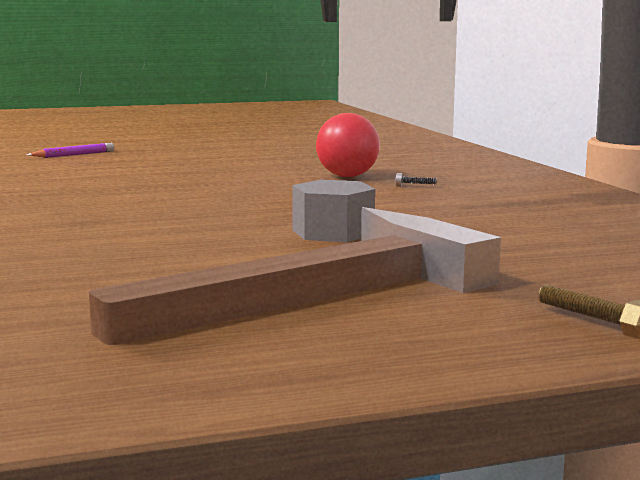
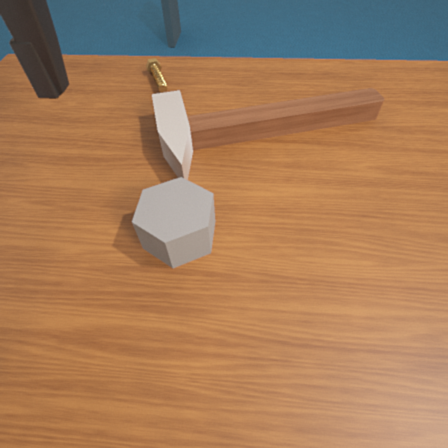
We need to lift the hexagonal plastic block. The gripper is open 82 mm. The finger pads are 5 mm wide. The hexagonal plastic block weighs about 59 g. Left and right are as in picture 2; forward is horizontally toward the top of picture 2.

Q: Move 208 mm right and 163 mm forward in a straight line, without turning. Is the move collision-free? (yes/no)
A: yes
